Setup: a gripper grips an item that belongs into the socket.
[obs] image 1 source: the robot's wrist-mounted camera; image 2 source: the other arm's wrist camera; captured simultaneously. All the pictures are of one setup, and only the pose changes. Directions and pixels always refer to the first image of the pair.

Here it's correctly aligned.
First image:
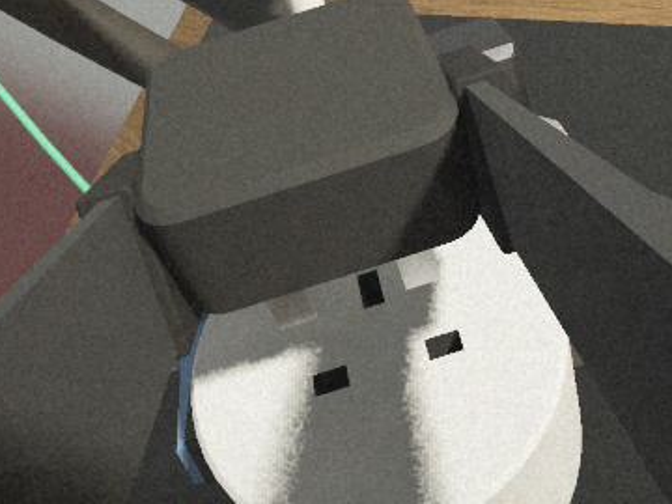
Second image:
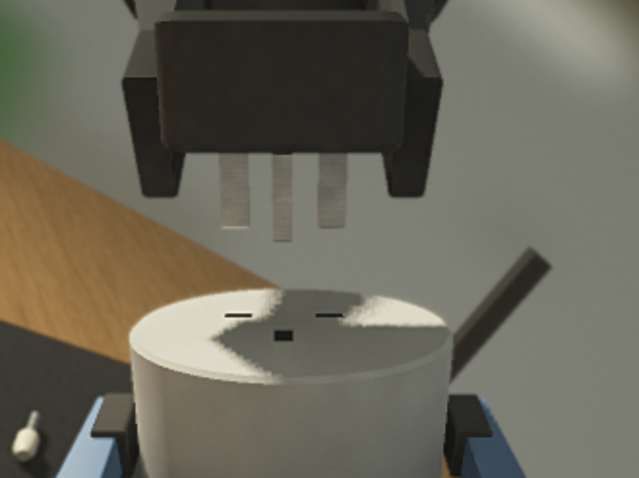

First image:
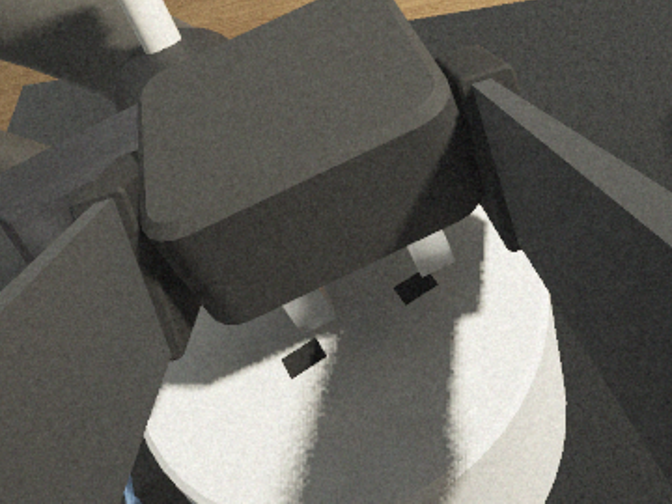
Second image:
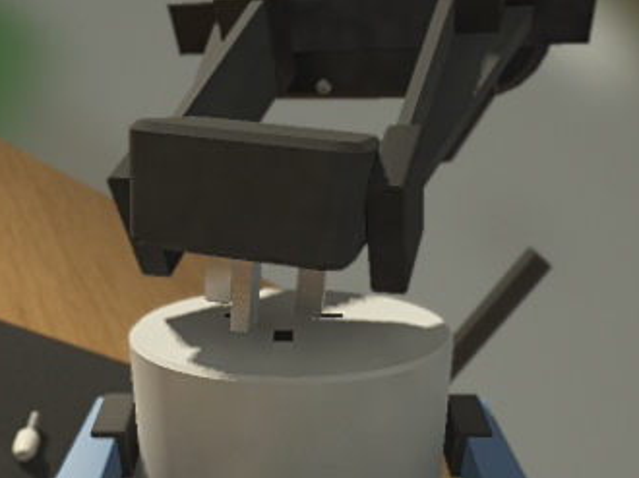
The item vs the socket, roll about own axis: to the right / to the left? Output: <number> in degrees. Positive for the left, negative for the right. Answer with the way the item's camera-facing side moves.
+12.4
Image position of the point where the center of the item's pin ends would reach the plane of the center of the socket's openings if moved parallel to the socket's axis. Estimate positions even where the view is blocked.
(365, 257)

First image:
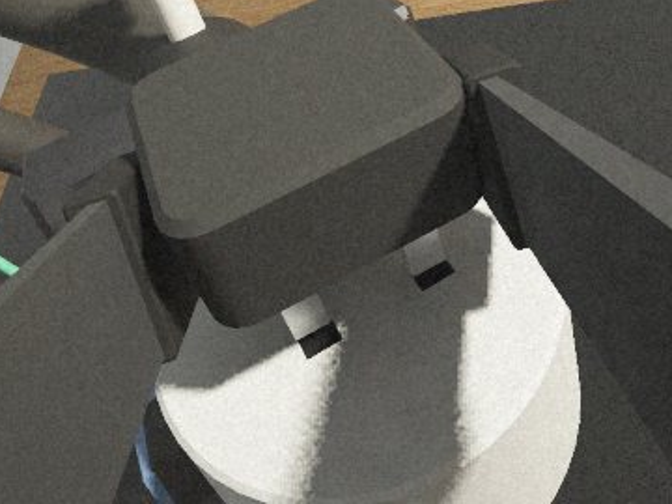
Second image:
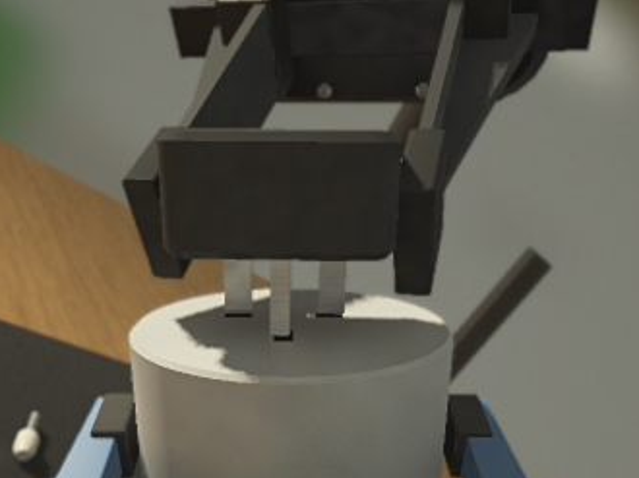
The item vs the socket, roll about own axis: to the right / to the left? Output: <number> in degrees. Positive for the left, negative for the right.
+2.7
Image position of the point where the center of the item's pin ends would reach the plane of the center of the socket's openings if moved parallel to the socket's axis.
(349, 259)

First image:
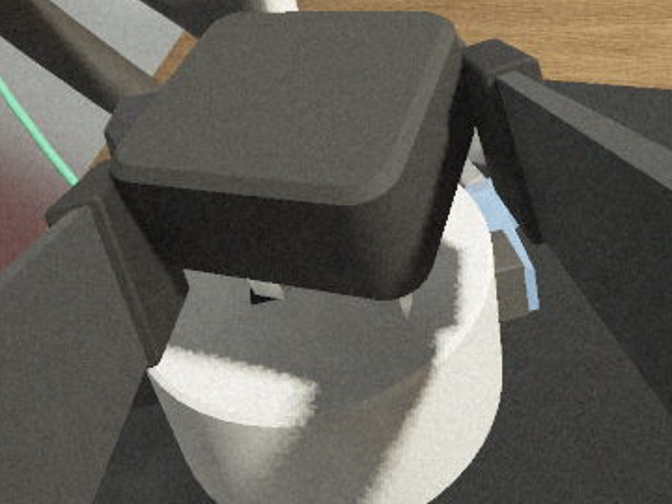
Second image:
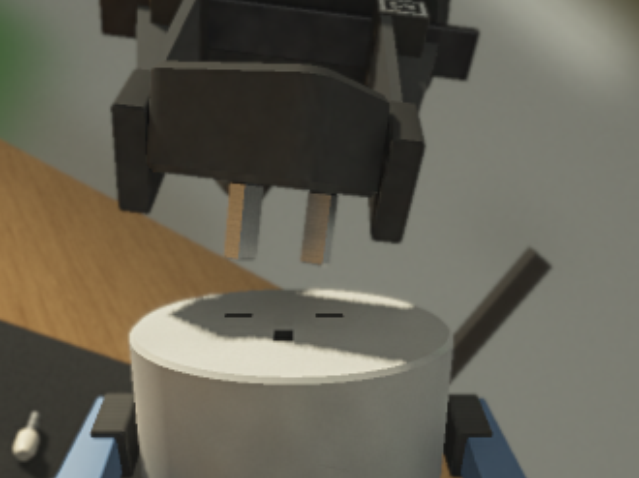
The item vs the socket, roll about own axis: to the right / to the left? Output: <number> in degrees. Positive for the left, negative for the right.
+30.1
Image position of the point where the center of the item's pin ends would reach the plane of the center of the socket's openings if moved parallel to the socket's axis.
(361, 300)
